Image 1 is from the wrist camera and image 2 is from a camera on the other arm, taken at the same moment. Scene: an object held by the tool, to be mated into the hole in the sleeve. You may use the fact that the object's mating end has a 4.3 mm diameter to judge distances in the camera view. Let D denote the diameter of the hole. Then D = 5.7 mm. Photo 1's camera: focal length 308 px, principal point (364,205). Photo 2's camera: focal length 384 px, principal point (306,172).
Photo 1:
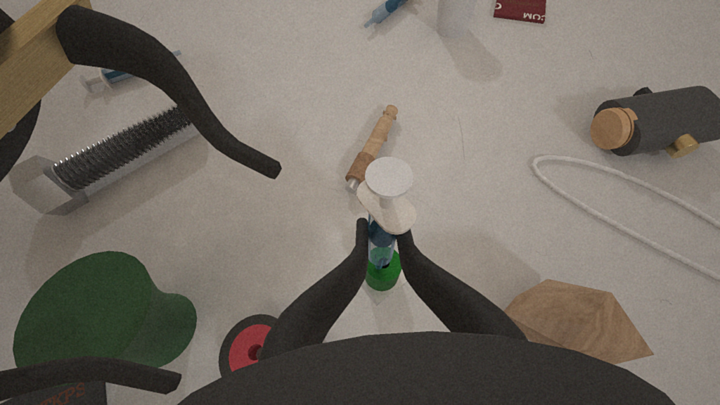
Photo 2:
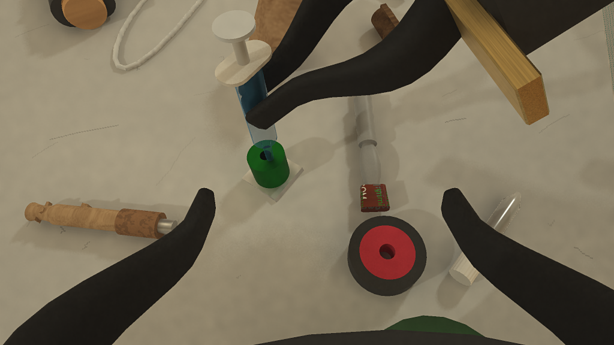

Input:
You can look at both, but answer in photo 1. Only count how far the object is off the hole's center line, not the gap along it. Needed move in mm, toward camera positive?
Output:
-2.3 mm
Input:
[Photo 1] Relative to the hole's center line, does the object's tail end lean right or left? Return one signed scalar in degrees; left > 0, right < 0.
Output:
+1
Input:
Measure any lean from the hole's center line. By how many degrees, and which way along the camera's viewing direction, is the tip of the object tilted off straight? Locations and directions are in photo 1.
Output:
3° away from the camera
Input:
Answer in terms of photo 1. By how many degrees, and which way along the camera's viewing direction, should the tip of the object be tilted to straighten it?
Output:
3° toward the camera
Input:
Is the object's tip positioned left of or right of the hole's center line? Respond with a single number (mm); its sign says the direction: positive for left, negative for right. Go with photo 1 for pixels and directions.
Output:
+2.2
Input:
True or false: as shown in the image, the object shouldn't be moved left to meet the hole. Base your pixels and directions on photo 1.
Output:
True
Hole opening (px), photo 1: (383,263)
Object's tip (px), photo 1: (378,266)
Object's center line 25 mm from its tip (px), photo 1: (380,246)
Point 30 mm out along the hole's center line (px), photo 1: (390,235)
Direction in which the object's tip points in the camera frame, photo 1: [0.00, 0.50, 0.86]
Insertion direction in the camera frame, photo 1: [-0.04, 0.53, 0.84]
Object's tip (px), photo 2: (270,158)
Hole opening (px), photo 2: (265,155)
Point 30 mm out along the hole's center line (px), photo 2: (250,114)
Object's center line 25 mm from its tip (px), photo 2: (261,126)
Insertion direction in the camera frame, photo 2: [0.11, 0.53, 0.84]
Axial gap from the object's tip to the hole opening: 0.2 mm
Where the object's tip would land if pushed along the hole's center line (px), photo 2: (270,158)
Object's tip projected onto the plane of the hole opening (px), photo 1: (378,266)
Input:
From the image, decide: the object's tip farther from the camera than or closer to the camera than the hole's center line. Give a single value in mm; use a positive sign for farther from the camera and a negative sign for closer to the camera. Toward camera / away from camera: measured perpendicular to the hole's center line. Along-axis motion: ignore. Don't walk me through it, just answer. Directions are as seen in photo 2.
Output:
-2.8
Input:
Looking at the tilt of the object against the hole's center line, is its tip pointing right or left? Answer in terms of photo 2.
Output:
Left
